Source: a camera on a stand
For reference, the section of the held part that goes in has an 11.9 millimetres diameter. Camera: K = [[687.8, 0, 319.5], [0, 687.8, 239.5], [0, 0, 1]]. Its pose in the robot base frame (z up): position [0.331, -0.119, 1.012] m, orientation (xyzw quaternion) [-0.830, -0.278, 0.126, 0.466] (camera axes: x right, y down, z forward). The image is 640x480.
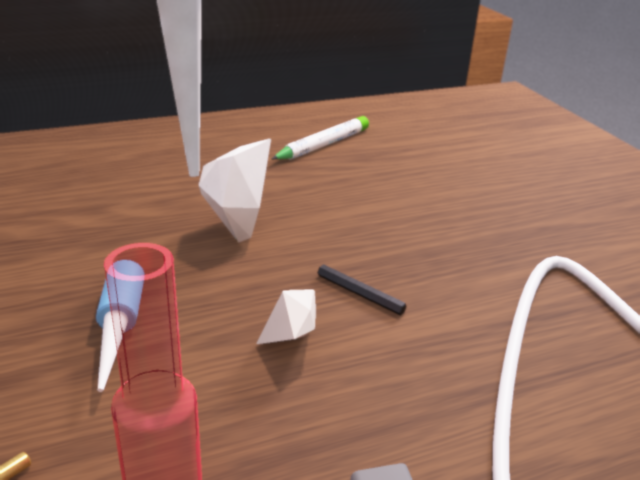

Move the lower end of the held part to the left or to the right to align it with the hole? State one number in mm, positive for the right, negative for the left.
-16.6

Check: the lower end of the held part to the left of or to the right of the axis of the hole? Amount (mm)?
16.6 mm right

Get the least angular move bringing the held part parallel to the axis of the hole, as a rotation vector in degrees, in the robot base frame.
[10, 13, 0]

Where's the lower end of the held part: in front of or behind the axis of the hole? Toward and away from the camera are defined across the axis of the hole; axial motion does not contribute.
in front

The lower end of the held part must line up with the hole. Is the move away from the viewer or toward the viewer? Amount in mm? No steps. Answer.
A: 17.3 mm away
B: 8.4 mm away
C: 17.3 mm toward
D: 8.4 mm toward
A

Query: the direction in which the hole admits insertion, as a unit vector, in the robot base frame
[0.00, 0.00, -1.00]

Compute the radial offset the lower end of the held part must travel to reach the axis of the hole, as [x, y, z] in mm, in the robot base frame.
[-23.9, -1.0, 0.0]

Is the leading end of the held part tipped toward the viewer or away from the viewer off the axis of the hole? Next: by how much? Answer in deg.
17° toward

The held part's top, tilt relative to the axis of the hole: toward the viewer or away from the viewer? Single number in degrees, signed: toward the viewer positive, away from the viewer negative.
-17

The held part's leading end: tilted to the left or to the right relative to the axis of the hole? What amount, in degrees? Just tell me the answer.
1° right
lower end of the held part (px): [194, 175]
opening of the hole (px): [138, 261]
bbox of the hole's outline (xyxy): [112, 247, 165, 276]
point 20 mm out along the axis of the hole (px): [132, 202]

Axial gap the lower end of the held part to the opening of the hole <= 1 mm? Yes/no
no
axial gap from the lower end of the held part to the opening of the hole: 36.0 mm
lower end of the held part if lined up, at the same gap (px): [126, 149]
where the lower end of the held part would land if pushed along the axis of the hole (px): [200, 290]
